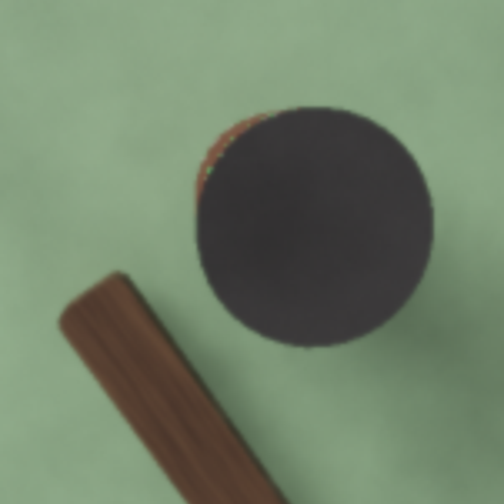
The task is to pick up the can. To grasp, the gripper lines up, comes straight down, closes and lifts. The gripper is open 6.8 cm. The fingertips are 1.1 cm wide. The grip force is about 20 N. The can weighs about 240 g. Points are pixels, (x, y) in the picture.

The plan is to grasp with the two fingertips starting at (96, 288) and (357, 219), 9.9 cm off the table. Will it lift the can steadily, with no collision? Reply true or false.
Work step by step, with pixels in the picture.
Way in: a finger hits the can at (416, 250).
Answer: false
